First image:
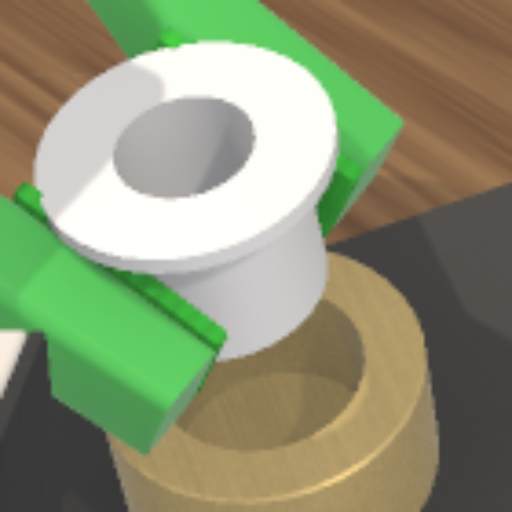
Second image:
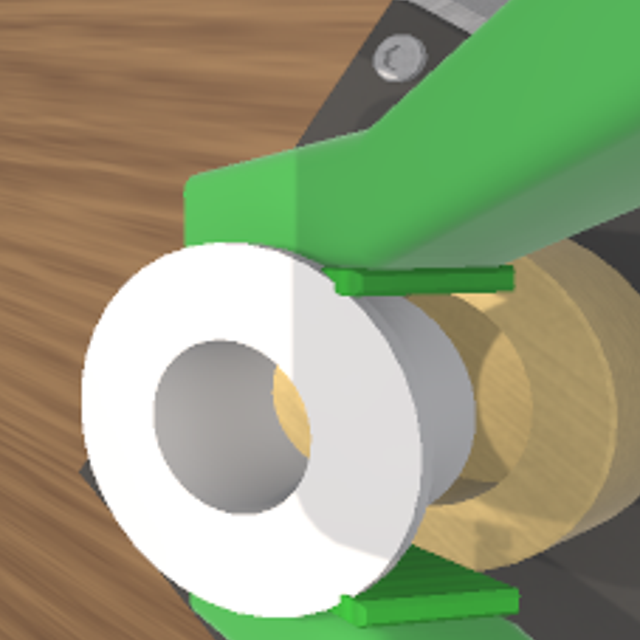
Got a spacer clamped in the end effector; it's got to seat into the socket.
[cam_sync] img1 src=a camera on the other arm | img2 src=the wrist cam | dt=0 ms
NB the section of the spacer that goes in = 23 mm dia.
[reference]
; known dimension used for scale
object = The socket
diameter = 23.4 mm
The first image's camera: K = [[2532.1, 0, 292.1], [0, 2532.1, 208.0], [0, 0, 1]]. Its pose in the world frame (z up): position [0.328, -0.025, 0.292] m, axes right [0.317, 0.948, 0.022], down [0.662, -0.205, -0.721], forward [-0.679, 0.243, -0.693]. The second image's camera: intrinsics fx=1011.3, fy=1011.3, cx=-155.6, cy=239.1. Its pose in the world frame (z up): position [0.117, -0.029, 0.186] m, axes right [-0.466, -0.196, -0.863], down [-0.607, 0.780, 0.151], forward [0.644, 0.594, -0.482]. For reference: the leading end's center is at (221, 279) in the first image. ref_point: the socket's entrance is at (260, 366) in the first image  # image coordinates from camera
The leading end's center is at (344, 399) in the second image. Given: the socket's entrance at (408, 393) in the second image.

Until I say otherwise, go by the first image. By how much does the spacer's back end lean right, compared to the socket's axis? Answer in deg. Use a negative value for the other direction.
-2
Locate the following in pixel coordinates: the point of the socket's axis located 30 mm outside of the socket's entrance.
(218, 181)
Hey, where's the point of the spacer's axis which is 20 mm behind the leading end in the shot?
(184, 146)
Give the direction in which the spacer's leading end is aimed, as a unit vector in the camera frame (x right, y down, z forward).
[0.17, 0.69, 0.70]
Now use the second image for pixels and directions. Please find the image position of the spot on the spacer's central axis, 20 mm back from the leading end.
(226, 426)
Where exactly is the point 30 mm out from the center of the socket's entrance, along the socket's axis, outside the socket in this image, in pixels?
(239, 430)
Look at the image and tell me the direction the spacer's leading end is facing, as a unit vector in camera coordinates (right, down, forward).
[0.79, -0.02, 0.61]
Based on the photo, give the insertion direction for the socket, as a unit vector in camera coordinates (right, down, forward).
[0.82, -0.02, 0.57]
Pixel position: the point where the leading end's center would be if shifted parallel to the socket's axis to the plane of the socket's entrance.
(422, 382)
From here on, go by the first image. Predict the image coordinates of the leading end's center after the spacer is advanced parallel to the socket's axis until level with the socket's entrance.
(242, 370)
